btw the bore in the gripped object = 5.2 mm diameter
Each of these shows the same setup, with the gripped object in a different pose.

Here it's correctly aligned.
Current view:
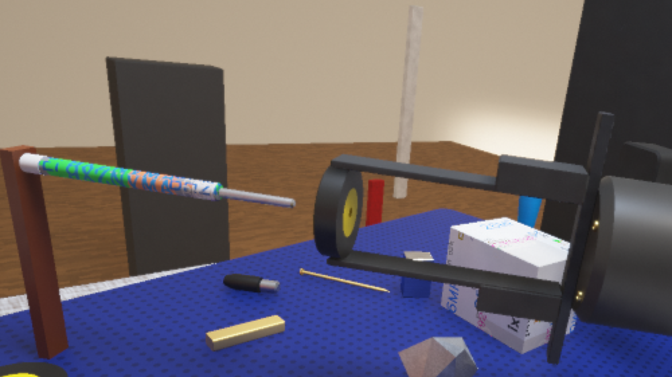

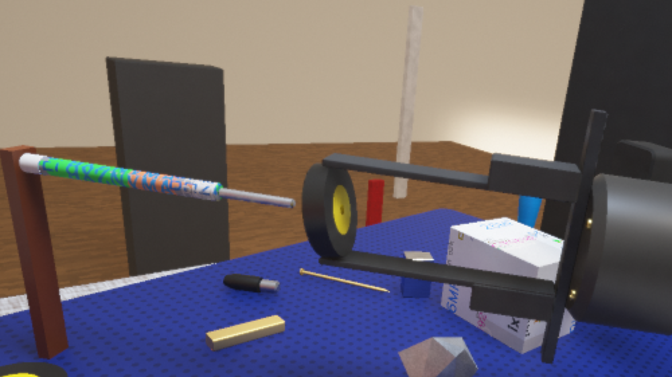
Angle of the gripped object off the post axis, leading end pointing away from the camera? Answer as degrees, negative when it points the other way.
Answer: 4.4
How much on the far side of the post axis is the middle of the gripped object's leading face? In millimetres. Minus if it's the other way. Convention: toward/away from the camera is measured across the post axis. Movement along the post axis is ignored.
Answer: -1.6

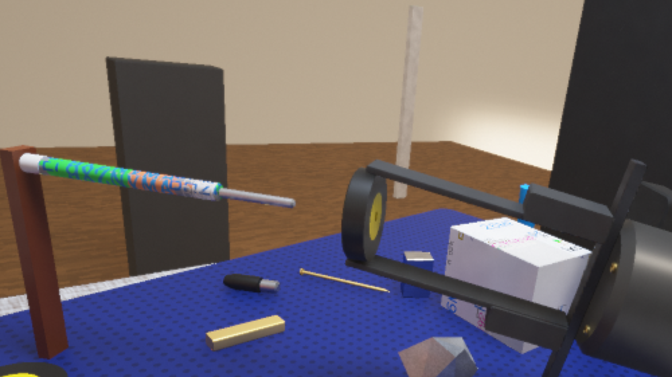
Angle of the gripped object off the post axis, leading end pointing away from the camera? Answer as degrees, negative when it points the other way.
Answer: 0.0
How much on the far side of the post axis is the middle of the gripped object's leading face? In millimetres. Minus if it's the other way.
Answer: 3.7

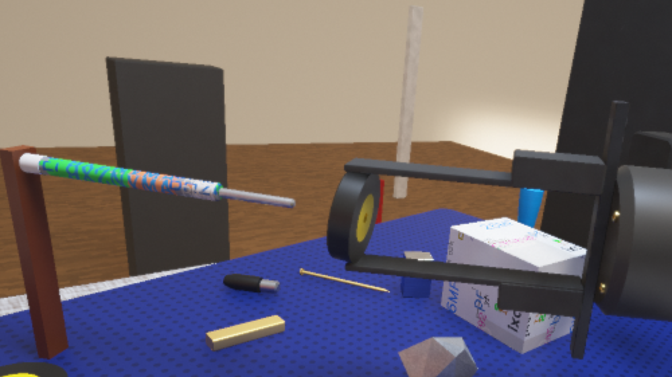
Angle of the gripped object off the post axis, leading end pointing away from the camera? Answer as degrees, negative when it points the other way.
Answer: 1.0
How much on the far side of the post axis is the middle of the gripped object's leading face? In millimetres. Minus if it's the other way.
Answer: -1.8
